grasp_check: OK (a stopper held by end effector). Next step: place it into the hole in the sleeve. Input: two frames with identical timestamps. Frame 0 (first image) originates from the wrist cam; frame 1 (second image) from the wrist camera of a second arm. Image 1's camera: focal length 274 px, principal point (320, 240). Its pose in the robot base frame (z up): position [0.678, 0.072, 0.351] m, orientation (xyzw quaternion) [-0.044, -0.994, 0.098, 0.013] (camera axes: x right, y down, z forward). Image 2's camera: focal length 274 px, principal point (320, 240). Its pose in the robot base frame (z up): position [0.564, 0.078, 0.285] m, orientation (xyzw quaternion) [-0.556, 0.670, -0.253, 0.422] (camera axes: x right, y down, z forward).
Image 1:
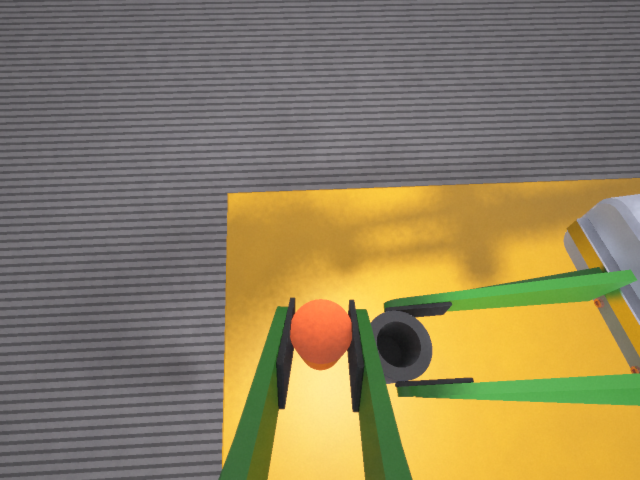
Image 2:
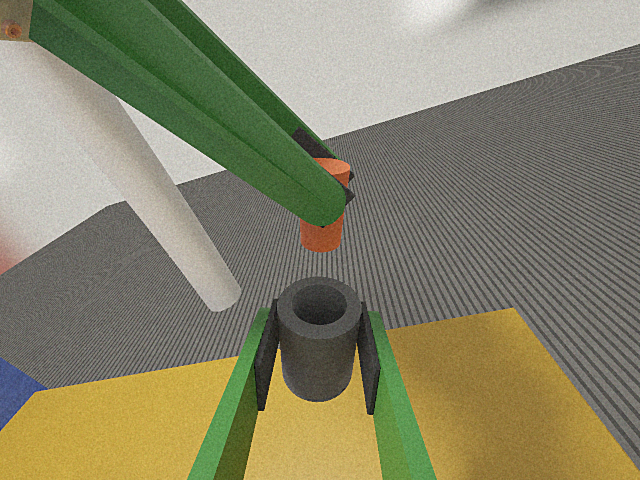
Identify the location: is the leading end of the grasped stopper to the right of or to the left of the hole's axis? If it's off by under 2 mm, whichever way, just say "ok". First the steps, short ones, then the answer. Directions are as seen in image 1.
Tip at (320, 347), hole at (398, 343)
Gap along the axis ≈ 4.2 mm
Pushed straight in, it lands at (320, 348)
Its miss has a component of 78.3 px to the left
Scale that way ≈ 2.09 px/mm
Offset = 78.3 / 2.09 = 37.5 mm
Final answer: left

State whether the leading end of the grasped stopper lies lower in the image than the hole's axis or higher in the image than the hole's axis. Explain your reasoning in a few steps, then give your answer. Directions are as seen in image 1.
Tip at (320, 347), hole at (398, 343)
Gap along the axis ≈ 4.2 mm
Pushed straight in, it lands at (320, 348)
Its miss has a component of 4.9 px toward the bottom of the picture
Scale that way ≈ 2.22 px/mm
Offset = 4.9 / 2.22 = 2.2 mm
Final answer: lower
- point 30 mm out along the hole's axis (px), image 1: (417, 330)
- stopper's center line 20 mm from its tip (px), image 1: (320, 339)
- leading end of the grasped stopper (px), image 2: (320, 240)
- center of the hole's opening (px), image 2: (319, 303)
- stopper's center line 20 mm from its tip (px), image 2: (322, 203)
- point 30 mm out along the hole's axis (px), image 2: (321, 235)
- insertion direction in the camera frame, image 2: [-0.03, 0.84, 0.54]
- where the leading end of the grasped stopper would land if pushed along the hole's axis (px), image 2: (320, 248)
